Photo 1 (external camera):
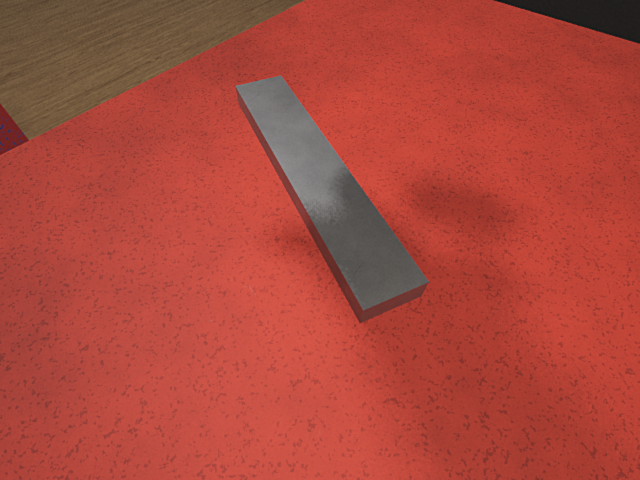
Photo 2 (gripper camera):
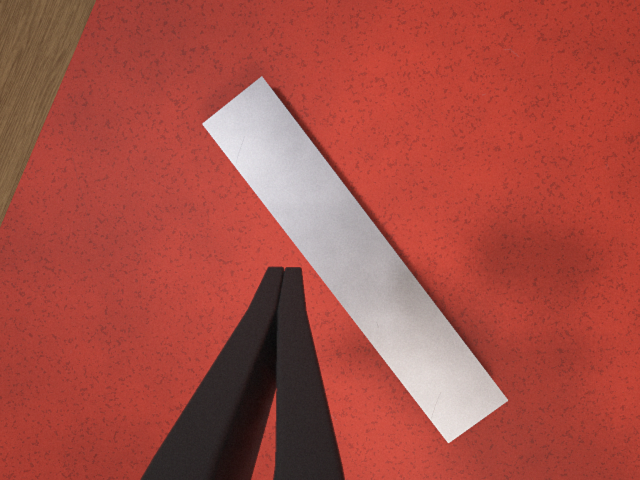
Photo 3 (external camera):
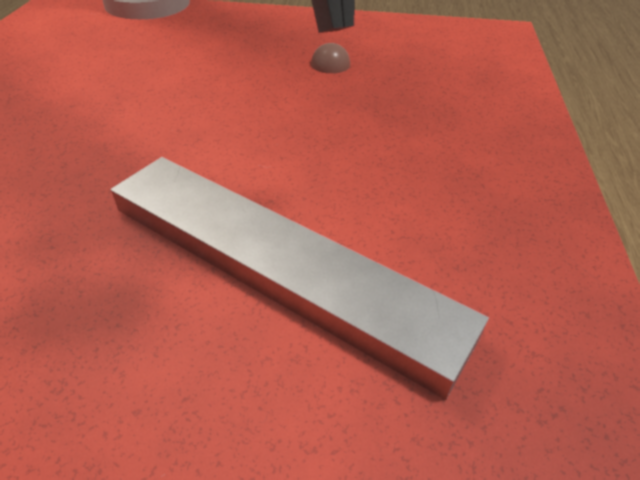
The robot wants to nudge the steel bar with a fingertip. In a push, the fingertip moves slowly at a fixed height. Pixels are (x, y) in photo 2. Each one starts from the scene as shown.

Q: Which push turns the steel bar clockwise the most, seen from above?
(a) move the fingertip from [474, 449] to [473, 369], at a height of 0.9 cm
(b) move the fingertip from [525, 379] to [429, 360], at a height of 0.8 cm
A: (b)

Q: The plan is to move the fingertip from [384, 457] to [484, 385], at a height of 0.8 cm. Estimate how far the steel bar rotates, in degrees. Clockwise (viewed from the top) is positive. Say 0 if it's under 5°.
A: -17

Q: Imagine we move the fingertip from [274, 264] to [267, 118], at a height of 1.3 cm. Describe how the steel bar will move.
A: It slides, and turns clockwise by about 15° (seen from above).

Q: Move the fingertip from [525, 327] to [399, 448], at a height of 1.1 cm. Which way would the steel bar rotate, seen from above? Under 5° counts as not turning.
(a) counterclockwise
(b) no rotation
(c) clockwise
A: c

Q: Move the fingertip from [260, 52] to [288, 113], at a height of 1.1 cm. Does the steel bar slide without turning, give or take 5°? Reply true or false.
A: true

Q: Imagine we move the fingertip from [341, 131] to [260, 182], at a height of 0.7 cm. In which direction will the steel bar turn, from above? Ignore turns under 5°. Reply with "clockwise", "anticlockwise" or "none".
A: anticlockwise
